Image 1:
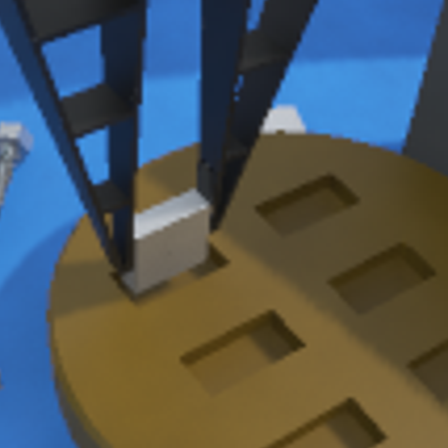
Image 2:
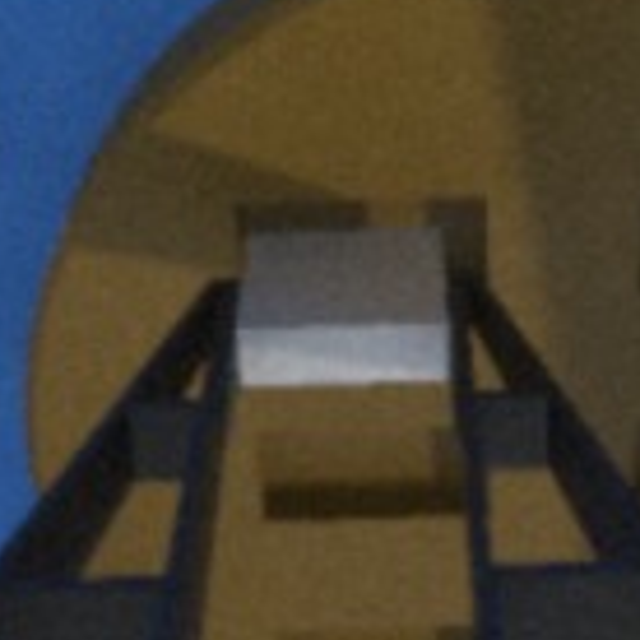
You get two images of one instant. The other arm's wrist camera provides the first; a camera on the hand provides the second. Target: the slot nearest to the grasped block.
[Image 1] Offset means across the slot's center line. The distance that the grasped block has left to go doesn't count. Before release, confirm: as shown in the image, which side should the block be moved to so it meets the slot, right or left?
Right
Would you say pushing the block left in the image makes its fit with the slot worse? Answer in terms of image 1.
Yes
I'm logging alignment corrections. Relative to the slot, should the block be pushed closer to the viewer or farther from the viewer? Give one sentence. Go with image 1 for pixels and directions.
It should be pushed farther from the viewer.
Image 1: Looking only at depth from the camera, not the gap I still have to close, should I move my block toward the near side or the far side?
Toward the far side.
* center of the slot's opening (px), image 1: (170, 268)
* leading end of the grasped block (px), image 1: (163, 268)
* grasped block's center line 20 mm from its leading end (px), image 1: (166, 216)
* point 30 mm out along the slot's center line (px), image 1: (174, 189)
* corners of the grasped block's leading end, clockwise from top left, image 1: (120, 277), (190, 244), (205, 260), (135, 294)
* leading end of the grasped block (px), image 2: (346, 257)
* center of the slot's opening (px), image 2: (363, 253)
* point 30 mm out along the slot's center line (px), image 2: (360, 395)
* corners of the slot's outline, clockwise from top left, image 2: (234, 204), (487, 195), (488, 300), (243, 308)
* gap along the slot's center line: 1.1 mm
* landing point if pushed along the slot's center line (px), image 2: (347, 252)
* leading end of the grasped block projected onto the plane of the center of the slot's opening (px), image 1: (163, 271)
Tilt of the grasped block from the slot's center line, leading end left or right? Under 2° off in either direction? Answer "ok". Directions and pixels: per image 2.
ok
